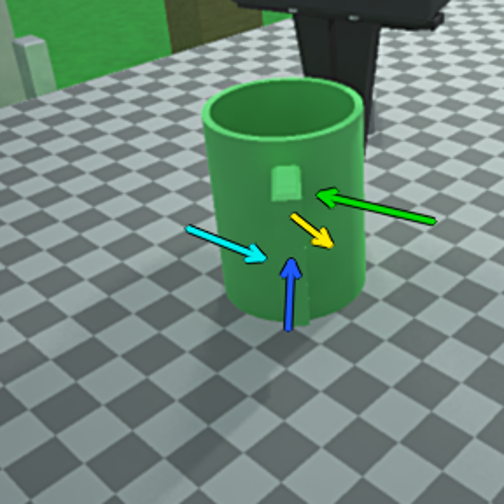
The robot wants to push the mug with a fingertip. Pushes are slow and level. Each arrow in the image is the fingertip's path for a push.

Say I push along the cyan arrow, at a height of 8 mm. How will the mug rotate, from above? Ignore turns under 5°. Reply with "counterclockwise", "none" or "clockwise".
none

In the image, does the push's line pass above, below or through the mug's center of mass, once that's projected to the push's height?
Through it

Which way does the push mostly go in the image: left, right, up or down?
right
